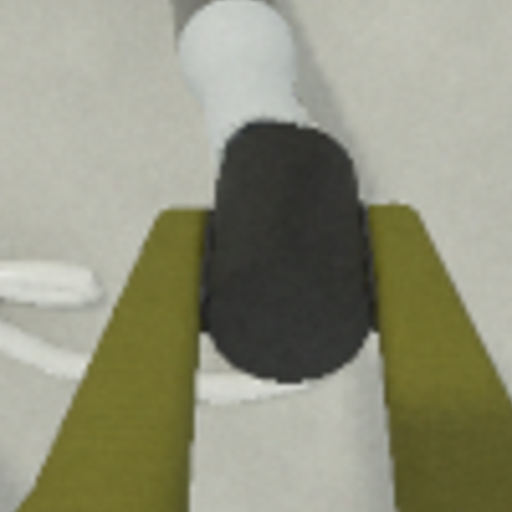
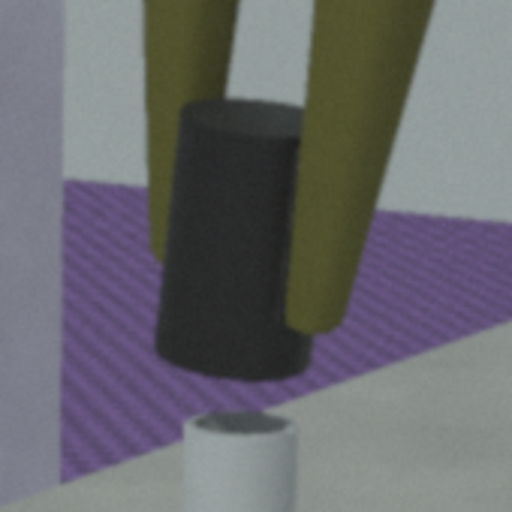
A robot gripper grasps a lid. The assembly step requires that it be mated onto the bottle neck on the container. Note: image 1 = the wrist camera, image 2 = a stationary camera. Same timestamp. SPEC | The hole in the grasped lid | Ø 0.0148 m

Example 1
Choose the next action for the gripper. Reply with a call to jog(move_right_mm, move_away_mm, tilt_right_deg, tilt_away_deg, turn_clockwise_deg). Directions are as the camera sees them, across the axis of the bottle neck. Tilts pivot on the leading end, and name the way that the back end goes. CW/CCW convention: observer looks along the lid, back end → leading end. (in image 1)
jog(-2.1, -0.5, 8, 1, 0)
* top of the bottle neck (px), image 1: [262, 155]
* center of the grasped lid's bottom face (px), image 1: [286, 183]
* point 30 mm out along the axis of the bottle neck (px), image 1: [296, 286]
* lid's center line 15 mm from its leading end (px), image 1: [287, 250]
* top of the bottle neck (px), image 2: [241, 423]
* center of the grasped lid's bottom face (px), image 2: [231, 356]
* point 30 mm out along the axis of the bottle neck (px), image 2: [247, 166]
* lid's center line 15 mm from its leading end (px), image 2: [246, 232]
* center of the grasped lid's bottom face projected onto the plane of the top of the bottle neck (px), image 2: [230, 420]
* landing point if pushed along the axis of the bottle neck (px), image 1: [278, 155]
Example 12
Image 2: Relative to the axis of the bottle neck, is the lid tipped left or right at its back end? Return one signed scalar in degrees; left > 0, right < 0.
-5
